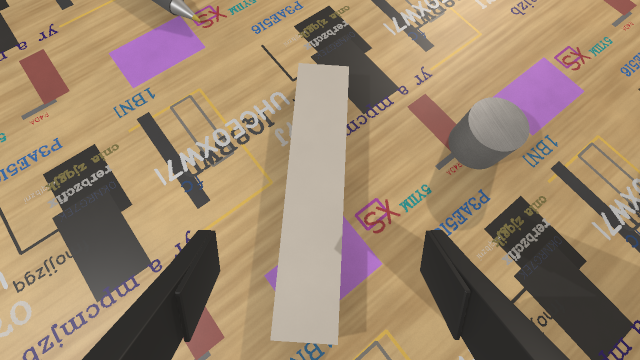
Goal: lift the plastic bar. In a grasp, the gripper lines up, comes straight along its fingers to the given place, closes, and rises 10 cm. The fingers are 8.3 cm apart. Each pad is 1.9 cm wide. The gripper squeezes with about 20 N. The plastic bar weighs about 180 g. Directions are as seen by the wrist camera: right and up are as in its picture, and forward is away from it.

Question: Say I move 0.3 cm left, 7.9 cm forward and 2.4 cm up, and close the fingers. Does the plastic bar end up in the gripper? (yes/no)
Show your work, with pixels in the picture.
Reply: Open fingertips: (253, 187) and (379, 188)
Their height above the table: 3.5 cm
Way in: clear.
Between the pads: nothing. They close 0.5 cm short of it.
Answer: no
